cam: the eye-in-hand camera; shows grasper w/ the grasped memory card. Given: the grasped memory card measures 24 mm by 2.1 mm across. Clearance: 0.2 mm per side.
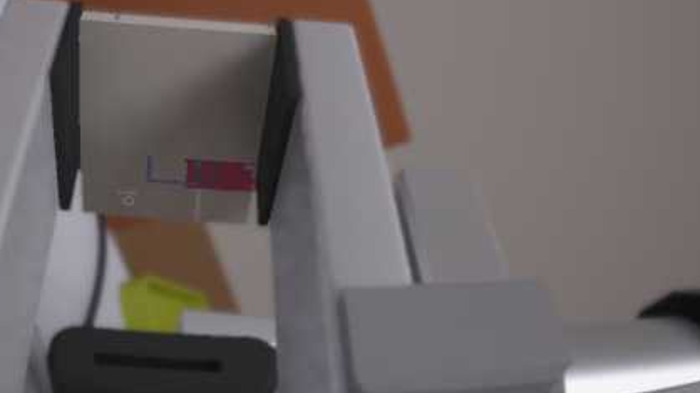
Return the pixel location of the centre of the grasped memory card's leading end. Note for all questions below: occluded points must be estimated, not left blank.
[164, 215]
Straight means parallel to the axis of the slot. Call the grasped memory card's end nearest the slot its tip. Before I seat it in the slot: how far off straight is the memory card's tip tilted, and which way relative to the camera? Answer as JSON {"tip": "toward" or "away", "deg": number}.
{"tip": "toward", "deg": 6}
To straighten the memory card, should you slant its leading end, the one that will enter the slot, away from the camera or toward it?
away
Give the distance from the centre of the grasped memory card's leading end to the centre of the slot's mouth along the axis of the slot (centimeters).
4.42 cm
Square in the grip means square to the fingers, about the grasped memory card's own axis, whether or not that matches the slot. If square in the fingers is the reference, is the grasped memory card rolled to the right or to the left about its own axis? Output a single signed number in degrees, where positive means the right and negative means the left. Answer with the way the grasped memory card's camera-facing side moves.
0
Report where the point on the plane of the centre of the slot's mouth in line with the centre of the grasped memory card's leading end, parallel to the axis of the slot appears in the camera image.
[156, 362]
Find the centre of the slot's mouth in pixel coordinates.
[156, 362]
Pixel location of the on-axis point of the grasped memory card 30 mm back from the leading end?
[177, 36]
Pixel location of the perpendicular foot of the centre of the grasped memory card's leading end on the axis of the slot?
[164, 215]
